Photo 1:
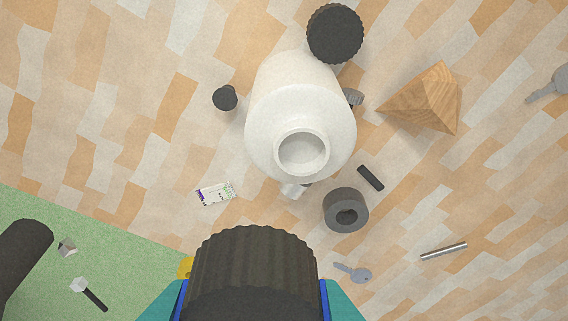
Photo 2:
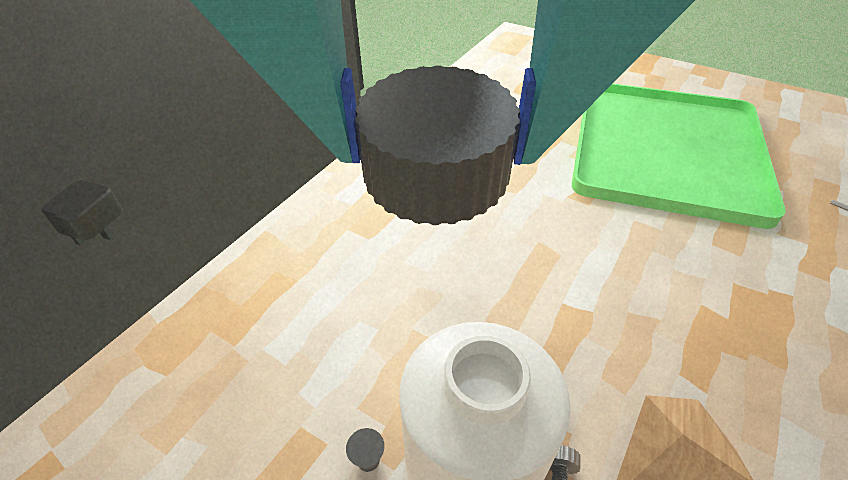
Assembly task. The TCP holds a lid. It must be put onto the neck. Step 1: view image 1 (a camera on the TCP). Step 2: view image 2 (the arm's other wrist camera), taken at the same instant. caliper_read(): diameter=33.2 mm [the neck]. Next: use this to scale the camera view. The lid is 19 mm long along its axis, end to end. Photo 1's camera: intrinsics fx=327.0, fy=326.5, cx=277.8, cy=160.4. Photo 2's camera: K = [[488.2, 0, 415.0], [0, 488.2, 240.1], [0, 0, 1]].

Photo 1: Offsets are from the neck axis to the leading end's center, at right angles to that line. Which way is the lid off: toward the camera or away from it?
Toward the camera, 10 mm.
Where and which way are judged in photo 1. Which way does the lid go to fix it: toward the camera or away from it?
Away from the camera, 10 mm.
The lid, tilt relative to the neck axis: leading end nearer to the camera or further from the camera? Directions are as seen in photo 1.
Nearer
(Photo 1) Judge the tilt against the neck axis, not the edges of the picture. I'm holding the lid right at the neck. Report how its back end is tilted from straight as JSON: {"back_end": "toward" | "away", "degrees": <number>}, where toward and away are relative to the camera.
{"back_end": "away", "degrees": 4}
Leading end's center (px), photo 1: [255, 266]
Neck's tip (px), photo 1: [301, 153]
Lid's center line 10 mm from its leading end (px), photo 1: [253, 295]
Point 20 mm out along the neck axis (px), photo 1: [304, 172]
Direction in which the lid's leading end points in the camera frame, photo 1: [0.00, -0.58, 0.81]
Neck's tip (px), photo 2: [487, 370]
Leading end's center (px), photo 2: [436, 171]
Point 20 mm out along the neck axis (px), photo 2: [491, 342]
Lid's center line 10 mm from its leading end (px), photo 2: [436, 141]
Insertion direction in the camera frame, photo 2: [0.02, 0.69, 0.72]
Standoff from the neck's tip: 89 mm
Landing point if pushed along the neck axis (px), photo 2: [434, 348]
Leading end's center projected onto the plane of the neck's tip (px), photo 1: [265, 138]
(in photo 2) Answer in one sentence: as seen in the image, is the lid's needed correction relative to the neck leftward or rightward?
Its needed correction is rightward.
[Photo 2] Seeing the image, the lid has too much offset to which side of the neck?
The left
